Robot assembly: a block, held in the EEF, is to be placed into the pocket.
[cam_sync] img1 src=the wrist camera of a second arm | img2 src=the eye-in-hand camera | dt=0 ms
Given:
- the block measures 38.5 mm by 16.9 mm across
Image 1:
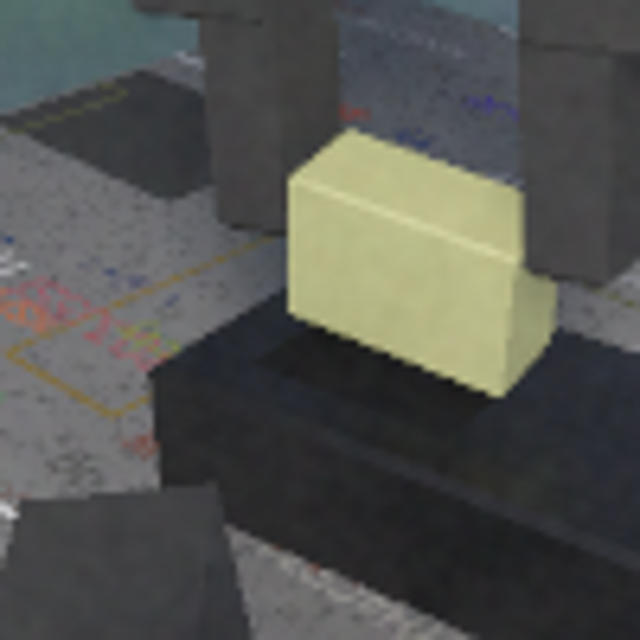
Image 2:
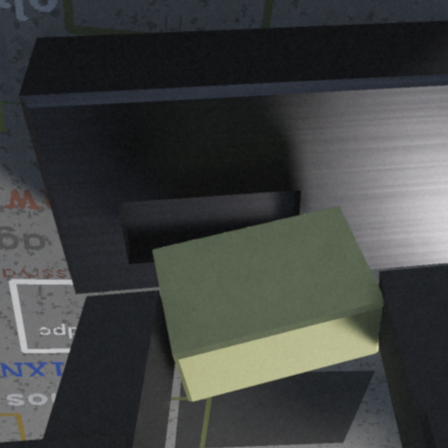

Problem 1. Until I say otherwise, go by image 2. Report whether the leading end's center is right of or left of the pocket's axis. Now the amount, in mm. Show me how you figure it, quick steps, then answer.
Leading end at (250, 252), pocket at (212, 228)
Gap along the axis ≈ 10.5 mm
Pushed straight in, it lands at (244, 220)
Its miss has a component of 32.8 px right
Scale that way ≈ 4.48 px/mm
Offset = 32.8 / 4.48 = 7.3 mm
So: 7.3 mm right
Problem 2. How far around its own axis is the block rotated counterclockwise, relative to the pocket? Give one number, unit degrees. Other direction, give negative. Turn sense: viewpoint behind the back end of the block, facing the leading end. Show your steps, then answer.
Across its leading end, its midline runs from (163, 273) to (333, 232)
Matched to the pocket, that would run from (162, 267) to (332, 238)
So it's rolled about 6° counterclockwise
So: +6
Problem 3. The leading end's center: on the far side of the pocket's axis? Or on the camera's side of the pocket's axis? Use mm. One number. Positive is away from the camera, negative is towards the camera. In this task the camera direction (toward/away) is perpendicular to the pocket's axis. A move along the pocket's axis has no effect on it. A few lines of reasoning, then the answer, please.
Image 2: leading end at (250, 252), pocket at (212, 228)
Image 1: leading end at (418, 329), pocket at (377, 376)
Let g be the gap along the axis, d the offset away from image 2's camera, and s the offset to the right in image 2
s ≈ 7.3 mm
In image 2 it looks 5.9 mm out along the axis: 0.64 g + 0.77 d - 0.03 s = 5.9
In image 1 it looks 7.4 mm out along the axis: 0.86 g - 0.44 d - 0.28 s = 7.4
Solving: g = 10.6 mm, d = -0.8 mm
So: -0.8
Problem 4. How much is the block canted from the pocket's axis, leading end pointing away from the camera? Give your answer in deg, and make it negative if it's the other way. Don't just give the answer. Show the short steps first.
Leading end at (250, 252)
20 mm back along its center line: (275, 328)
If it were straight, that would be at (262, 323)
The difference has a component of 7.3 px away from the camera
At about 3.44 px/mm, that's 7.3 / 3.44 = 2.1 mm
Its back end leans asin(2.1 / 20) = 6° that way, so its leading end points towards the camera
So: -6
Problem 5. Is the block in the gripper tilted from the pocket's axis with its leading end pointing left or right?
Left
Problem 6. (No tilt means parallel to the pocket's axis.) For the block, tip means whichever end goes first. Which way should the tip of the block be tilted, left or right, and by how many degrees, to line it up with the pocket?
Right, 7 degrees
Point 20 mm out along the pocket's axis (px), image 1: (376, 268)
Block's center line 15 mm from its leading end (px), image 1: (423, 252)
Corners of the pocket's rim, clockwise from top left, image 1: (250, 363), (317, 320), (507, 390), (445, 439)
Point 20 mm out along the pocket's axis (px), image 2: (219, 292)
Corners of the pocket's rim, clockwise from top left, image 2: (117, 203), (301, 190), (297, 250), (128, 264)
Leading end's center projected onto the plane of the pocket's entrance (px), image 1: (418, 386)
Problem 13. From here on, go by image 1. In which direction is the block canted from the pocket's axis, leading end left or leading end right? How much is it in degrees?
2 deg left
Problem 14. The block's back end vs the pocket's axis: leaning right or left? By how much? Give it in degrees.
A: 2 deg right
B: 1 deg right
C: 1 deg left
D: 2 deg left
A
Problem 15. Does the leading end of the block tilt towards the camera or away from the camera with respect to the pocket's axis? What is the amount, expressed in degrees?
9 deg away
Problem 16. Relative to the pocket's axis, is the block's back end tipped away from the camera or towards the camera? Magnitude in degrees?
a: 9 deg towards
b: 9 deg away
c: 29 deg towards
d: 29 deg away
a
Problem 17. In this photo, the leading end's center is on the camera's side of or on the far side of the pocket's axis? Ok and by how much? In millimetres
3.1 mm to the camera's side
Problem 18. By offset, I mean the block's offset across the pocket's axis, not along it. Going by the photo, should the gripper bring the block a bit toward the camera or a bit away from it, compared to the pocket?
A bit away from the camera, 3.1 mm.
